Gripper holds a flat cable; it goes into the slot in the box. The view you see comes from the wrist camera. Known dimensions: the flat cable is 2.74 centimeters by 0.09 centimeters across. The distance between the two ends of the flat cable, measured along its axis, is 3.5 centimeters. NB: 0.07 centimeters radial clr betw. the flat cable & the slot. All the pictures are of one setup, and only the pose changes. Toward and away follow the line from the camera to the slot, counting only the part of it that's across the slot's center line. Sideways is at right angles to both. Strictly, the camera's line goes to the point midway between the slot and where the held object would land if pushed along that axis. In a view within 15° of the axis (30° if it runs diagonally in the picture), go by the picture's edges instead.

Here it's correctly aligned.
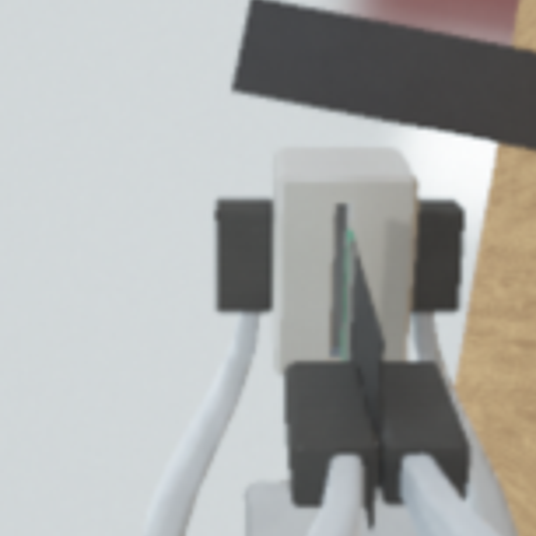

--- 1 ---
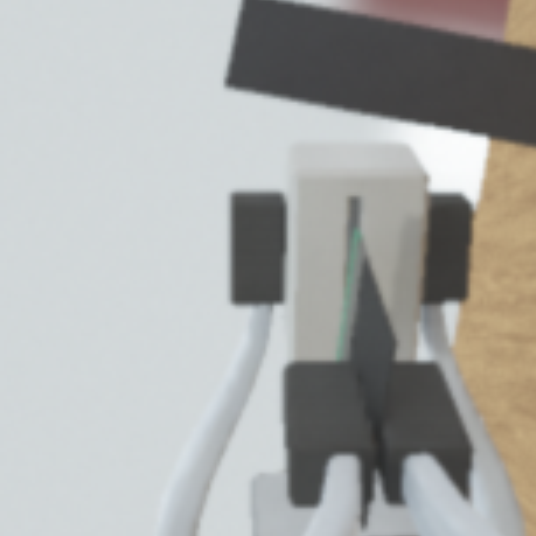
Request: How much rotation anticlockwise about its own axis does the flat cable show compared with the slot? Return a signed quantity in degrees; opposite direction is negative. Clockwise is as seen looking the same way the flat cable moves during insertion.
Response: -5

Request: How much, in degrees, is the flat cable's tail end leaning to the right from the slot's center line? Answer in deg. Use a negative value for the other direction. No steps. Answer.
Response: 0

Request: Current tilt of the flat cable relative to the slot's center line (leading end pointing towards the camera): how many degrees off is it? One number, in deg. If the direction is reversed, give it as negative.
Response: 0

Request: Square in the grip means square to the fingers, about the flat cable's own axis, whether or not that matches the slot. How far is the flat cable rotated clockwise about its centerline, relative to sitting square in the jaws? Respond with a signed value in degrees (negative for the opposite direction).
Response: 5
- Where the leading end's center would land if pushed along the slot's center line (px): x=336, y=273

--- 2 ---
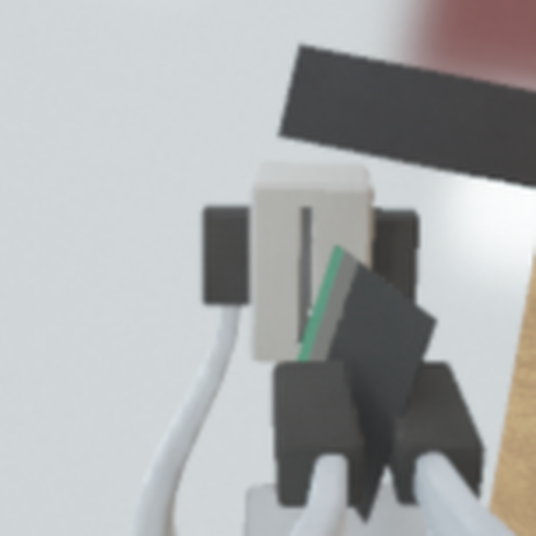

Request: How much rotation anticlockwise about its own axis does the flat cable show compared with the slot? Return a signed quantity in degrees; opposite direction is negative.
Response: -18

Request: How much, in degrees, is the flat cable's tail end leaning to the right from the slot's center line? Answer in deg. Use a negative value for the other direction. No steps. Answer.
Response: 18

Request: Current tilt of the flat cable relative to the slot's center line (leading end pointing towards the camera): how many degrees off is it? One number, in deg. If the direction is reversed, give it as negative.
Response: -4

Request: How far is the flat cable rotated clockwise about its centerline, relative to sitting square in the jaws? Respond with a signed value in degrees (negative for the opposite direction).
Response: 18
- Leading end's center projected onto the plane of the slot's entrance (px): x=308, y=254

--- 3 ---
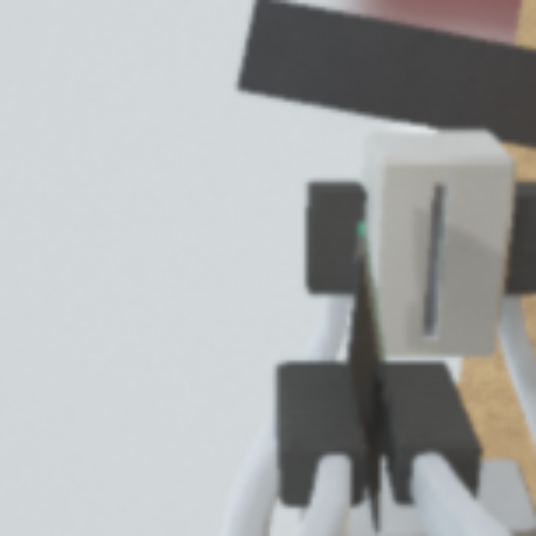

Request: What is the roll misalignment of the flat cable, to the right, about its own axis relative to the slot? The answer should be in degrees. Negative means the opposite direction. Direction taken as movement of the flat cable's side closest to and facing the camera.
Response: -10

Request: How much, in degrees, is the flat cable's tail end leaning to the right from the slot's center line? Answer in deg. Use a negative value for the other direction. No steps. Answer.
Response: -12

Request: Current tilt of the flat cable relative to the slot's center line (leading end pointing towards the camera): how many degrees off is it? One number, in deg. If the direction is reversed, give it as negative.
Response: 3

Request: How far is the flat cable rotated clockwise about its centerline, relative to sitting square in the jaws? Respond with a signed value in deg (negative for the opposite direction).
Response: -11
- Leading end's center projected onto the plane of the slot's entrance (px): x=364, y=265

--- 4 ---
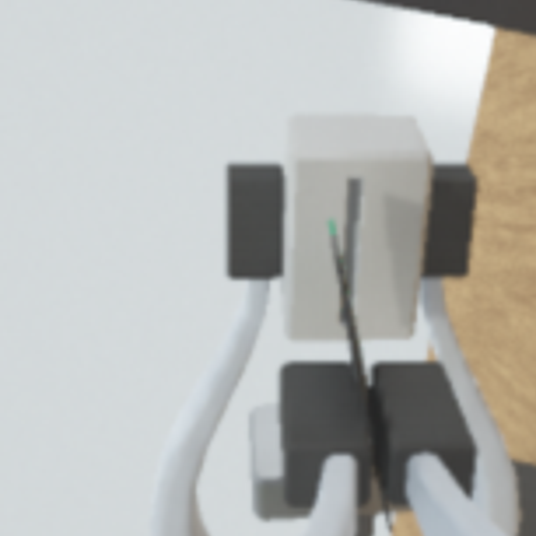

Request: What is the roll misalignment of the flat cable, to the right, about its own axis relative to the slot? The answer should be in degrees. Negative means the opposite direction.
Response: -13

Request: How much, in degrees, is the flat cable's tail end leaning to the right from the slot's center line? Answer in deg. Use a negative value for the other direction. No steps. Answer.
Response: -1

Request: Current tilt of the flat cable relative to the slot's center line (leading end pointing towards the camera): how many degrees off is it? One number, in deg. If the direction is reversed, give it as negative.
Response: 3

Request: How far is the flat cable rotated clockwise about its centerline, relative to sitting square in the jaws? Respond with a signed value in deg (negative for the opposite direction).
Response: -13
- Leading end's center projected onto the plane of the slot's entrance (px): x=338, y=249
